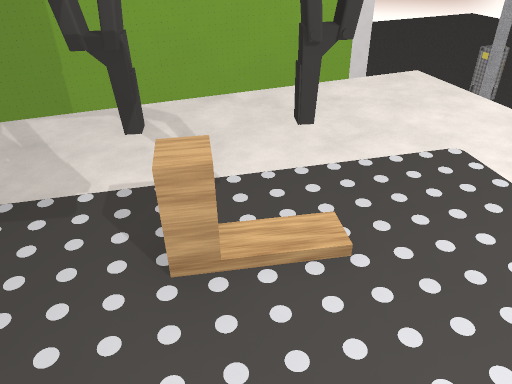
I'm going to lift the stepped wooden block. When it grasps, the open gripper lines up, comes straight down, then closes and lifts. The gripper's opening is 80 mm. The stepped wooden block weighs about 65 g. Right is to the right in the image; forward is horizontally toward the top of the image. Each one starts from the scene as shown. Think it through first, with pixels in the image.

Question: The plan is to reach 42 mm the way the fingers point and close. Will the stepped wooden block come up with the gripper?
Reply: Open fingertips: [155, 197] and [293, 188]
Their height above the table: 45 mm
Way in: clear.
The fingers overlap it by 29 mm from their tips.
Width at the pads: 30 mm
Once gripped, the pads press on it head-on.
Weight: about 65 g
Center of mass: [214, 215], 13 mm horizontally from the middle of where it's gripped
The pads can hold that.
Answer: Yes

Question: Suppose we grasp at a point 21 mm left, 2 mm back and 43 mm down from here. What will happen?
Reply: Open fingertips: [118, 201] and [257, 192]
Their height above the table: 44 mm
Way in: clear.
The fingers overlap it by 30 mm from their tips.
Width at the pads: 30 mm
Once gripped, the pads press on it head-on.
Weight: about 65 g
Center of mass: [214, 215], 13 mm horizontally from the middle of where it's gripped
The pads can hold that.
Answer: It's held firmly, and lifts cleanly.
